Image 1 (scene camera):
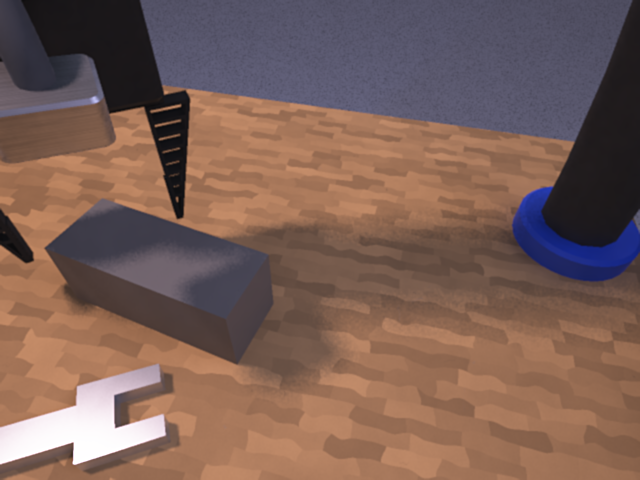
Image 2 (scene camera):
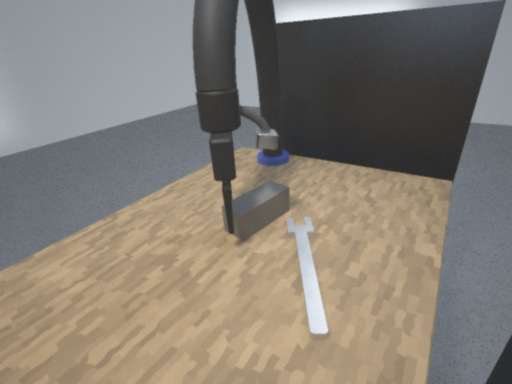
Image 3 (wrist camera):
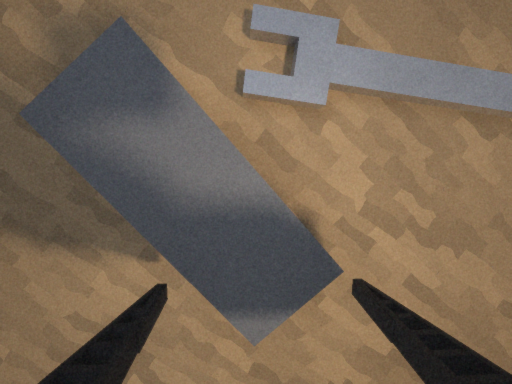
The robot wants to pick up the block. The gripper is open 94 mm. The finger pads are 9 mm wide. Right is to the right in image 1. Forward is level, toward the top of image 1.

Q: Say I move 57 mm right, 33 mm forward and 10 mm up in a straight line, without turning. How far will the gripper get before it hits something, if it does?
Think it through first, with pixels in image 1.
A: Path of the gripper's tip: (108, 235) to (197, 194)
Height above the table: 32 mm to 42 mm
After 34 mm, a finger hits the block at (75, 221).
Answer: About 34 mm
